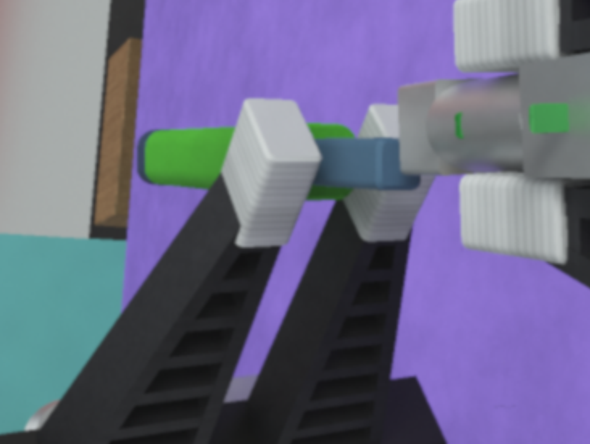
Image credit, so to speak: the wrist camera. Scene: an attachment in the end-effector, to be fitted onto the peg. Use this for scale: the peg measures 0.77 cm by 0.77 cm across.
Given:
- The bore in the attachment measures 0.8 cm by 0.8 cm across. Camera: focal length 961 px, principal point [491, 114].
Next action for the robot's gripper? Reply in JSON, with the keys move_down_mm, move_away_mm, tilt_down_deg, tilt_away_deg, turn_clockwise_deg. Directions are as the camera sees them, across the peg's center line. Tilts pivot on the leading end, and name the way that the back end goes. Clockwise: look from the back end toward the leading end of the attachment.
{"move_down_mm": 5.1, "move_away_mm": -3.5, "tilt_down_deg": 1, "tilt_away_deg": 6, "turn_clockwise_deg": 3}

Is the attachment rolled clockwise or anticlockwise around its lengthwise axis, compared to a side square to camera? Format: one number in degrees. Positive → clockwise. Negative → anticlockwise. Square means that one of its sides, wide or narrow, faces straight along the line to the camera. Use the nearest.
2
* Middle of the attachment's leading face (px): [438, 128]
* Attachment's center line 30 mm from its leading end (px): [550, 120]
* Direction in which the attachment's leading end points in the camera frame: [-0.49, 0.04, 0.87]

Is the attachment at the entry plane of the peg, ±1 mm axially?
No
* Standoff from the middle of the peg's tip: 4.6 mm
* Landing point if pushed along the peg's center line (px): [421, 129]
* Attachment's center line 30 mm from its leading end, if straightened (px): [571, 125]
